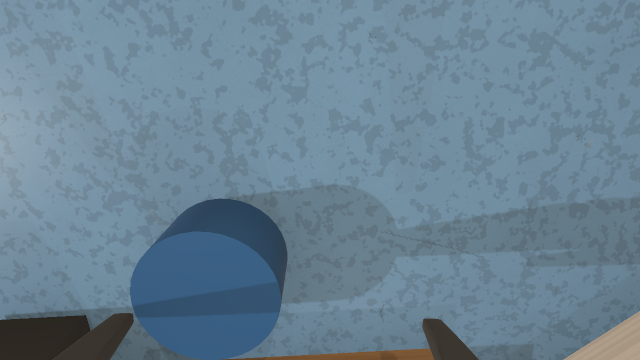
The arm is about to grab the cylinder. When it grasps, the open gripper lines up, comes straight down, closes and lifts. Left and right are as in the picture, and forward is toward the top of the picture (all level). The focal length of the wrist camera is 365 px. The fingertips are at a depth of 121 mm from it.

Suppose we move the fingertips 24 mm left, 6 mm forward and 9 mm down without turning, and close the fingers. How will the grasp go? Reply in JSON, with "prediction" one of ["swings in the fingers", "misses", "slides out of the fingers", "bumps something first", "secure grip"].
{"prediction": "secure grip"}

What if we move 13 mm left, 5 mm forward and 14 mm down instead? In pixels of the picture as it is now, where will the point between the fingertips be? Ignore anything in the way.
(246, 282)
